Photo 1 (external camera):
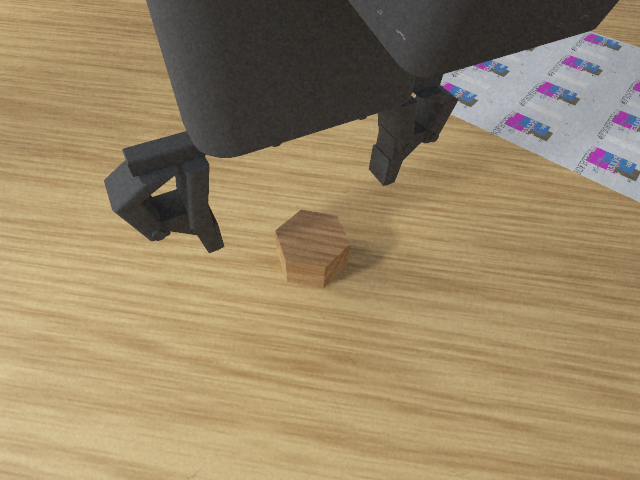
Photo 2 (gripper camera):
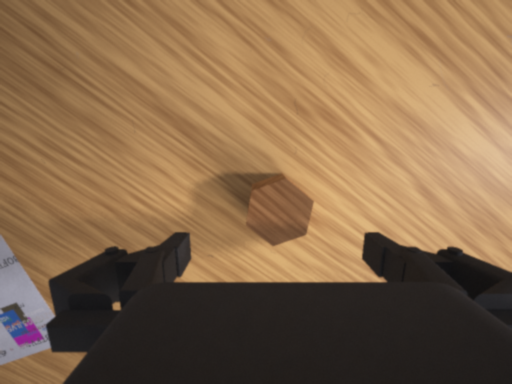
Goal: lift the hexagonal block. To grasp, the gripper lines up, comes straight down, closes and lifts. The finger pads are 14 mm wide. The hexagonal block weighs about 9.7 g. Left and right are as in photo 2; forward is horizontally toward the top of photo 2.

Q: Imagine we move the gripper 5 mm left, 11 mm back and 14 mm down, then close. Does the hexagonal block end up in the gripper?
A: No

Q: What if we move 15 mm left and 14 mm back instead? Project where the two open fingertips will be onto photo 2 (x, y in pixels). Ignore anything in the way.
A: (162, 270) and (329, 270)

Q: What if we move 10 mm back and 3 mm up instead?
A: (190, 267) and (363, 267)

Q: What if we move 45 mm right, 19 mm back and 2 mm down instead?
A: (283, 279) and (447, 279)
